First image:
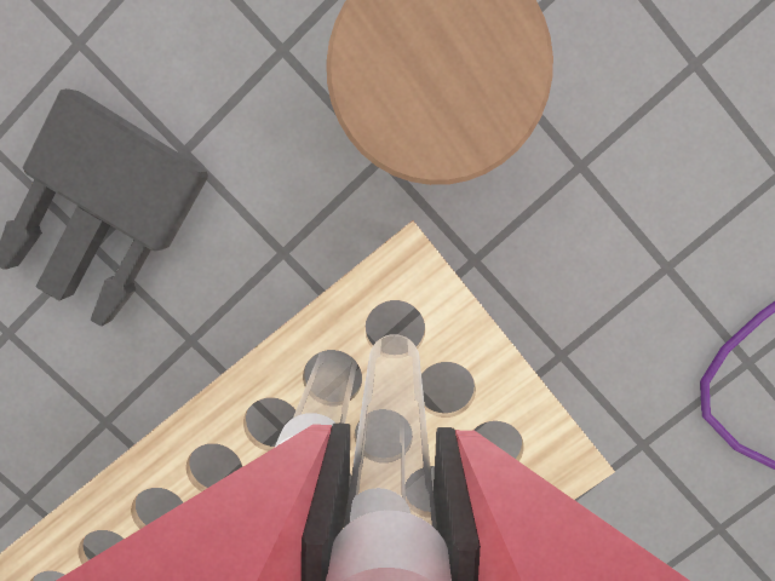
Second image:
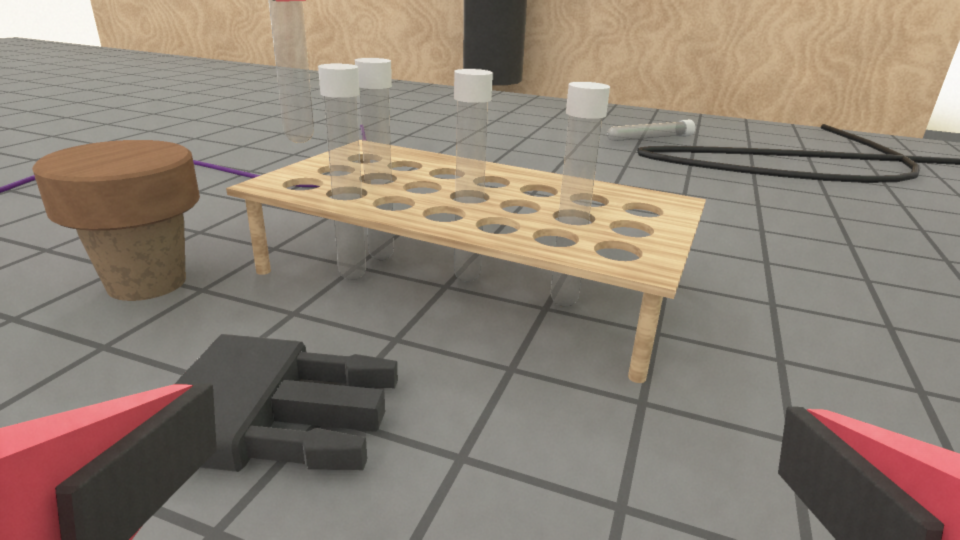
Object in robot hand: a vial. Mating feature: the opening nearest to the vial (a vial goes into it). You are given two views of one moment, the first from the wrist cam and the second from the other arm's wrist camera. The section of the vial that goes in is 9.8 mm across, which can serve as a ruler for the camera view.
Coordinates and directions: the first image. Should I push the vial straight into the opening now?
Yes. It's lined up and straight, so guide it straight in.

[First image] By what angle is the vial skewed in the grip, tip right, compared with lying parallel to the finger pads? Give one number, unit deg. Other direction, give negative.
0

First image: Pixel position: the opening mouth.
(395, 329)

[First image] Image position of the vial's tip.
(394, 352)

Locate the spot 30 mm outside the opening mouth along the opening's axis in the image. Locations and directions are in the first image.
(393, 377)

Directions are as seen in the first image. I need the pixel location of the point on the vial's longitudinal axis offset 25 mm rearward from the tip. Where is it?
(393, 401)

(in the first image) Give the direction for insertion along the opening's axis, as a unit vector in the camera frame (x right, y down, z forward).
[0.02, -0.22, 0.98]

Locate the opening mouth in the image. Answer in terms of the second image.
(303, 183)

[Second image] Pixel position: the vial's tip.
(300, 142)

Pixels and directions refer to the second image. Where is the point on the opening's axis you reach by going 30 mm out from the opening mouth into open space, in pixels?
(293, 94)

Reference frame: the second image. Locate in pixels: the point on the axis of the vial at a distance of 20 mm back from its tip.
(293, 80)

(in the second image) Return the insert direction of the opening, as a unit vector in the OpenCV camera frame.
[-0.05, 0.89, 0.45]

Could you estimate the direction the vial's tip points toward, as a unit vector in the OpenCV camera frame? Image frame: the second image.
[-0.05, 0.89, 0.45]

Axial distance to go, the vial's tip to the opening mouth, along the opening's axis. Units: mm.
14 mm

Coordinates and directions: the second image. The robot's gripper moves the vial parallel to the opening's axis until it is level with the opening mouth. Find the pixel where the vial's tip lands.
(304, 183)

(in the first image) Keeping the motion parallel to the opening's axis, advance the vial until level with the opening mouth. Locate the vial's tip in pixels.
(395, 331)
